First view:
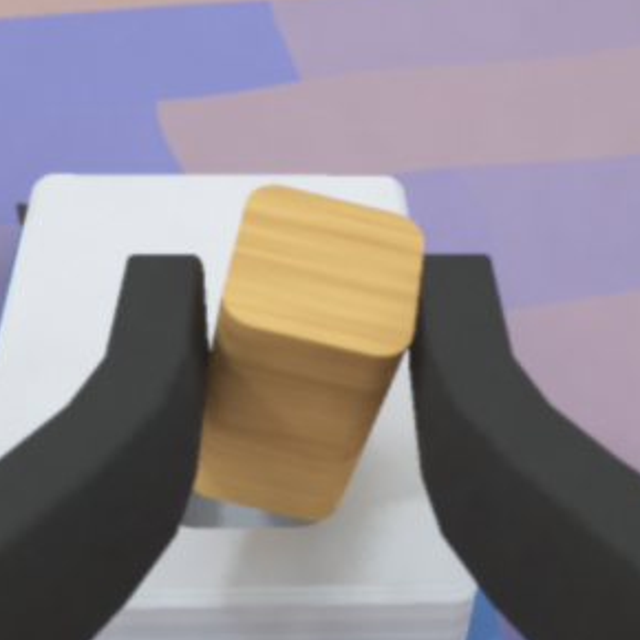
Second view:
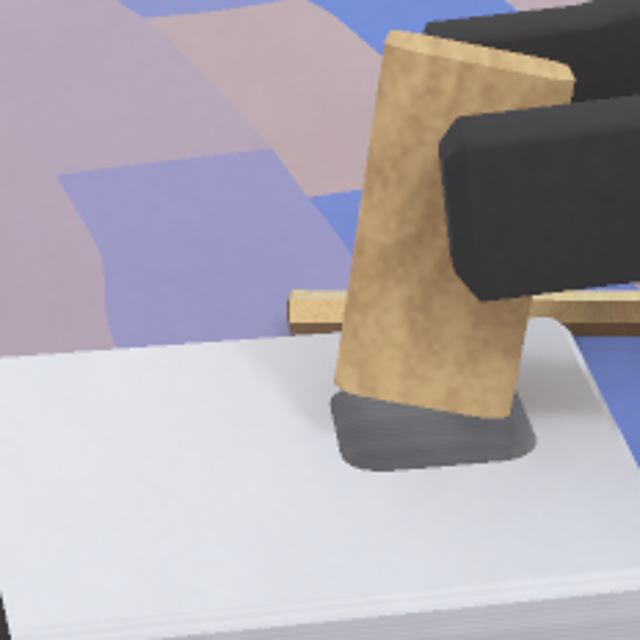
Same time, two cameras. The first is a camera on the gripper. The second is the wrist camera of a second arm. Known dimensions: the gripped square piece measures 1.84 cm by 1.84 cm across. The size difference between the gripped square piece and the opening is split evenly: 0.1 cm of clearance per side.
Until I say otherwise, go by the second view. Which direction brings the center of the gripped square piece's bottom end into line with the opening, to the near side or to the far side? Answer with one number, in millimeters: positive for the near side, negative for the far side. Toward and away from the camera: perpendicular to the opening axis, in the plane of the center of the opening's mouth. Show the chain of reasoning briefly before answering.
The second view: bottom at (423, 382), opening at (431, 421)
The first view: bottom at (272, 442), opening at (247, 461)
Let g be the gap along the axis, d the offset away from the second view's camera, and s the offset to the right in the second view
s ≈ -0.6 mm
In the second view it looks 4.1 mm out along the axis: 0.89 g + 0.45 d = 4.1
In the first view it looks 3.0 mm across the axis (right is positive): 0.99 d - 0.12 s = 3.0
Solving: g = 3.1 mm, d = 3.0 mm
So: +3.0

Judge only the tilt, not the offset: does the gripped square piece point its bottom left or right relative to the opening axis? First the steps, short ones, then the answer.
Bottom at (423, 382)
30 mm back along its center line: (473, 92)
If it were straight, that would be at (414, 97)
The difference has a component of 60.7 px right
At about 10.25 px/mm, that's 60.7 / 10.25 = 5.9 mm
Its rear end leans asin(5.9 / 30) = 11° that way, so its bottom points left
So: left

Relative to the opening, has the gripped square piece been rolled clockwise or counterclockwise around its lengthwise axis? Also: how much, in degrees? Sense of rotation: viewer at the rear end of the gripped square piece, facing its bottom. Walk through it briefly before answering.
Across its bottom, its midline runs from (337, 366) to (509, 397)
Matched to the opening, that would run from (338, 371) to (507, 392)
So it's rolled about 10° clockwise
So: clockwise, 10°

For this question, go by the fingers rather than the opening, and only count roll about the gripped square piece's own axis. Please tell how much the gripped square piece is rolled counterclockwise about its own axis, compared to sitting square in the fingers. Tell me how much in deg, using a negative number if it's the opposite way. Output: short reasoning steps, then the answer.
Across its bottom, its midline runs from (337, 366) to (509, 397)
Square in the fingers, that would run from (337, 370) to (507, 393)
So it's rolled about 9° clockwise
So: -9

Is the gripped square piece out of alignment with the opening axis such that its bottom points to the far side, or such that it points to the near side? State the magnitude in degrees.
near side, 10°
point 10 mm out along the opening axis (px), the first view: (247, 403)
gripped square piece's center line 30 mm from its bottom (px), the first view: (319, 288)
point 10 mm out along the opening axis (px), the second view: (428, 333)
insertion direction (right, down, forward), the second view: [0.00, 0.82, 0.57]
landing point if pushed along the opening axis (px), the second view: (424, 408)
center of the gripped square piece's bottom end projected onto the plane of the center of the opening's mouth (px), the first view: (271, 459)
